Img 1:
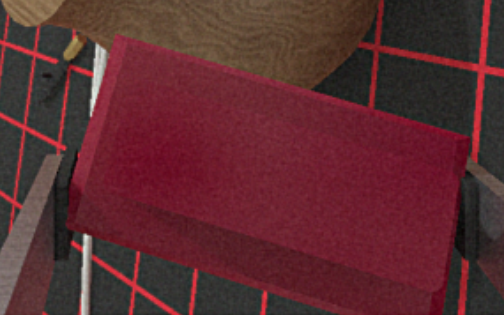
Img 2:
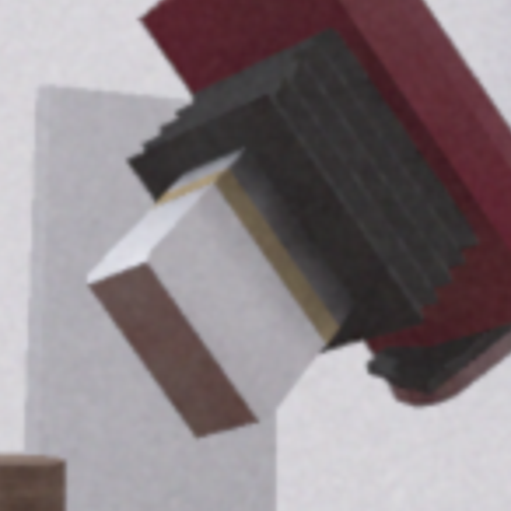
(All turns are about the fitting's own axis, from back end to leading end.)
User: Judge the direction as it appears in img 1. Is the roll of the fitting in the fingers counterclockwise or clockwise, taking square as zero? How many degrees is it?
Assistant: 16.1° clockwise

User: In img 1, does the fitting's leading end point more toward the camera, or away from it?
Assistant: Away
